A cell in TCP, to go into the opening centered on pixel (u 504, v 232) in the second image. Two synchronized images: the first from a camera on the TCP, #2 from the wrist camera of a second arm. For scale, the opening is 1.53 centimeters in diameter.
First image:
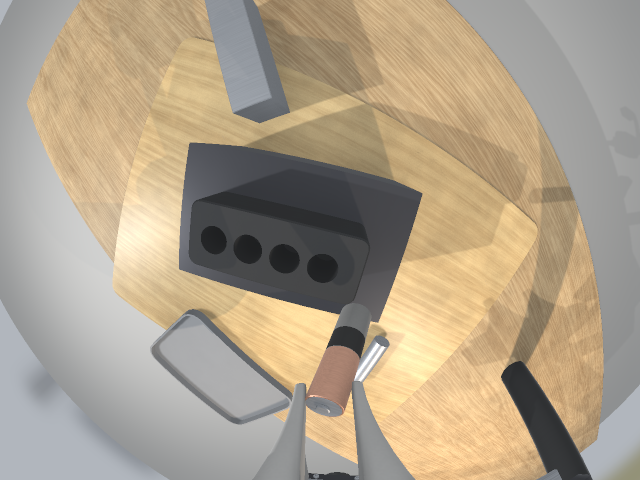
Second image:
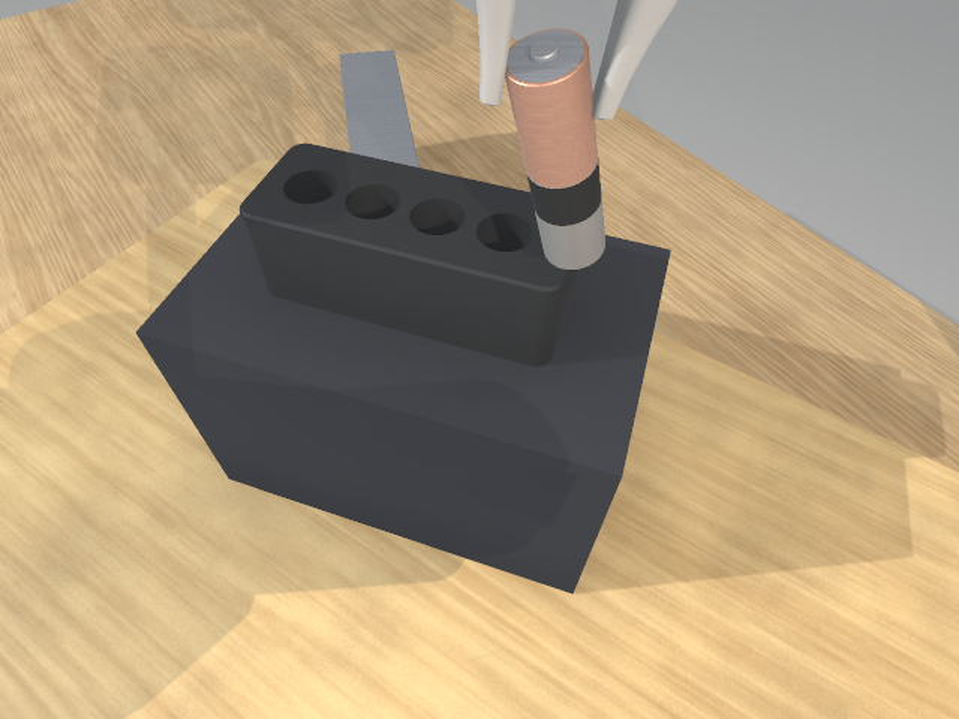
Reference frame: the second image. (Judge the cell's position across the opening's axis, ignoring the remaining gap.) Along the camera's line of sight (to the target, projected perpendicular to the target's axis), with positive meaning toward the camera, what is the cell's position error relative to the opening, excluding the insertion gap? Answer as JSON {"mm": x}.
{"mm": 16.7}
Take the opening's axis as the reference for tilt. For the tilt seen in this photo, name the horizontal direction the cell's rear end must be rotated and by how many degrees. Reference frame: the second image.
Right, 13°
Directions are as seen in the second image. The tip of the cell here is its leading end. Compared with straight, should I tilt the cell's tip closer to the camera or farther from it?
Closer to the camera.
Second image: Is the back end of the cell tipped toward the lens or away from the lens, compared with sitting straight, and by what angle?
Toward the lens, 10°
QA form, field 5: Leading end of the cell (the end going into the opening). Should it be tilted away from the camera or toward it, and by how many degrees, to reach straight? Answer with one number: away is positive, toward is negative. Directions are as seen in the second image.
-10°
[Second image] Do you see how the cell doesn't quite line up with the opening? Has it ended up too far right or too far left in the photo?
It's ended up too far right.
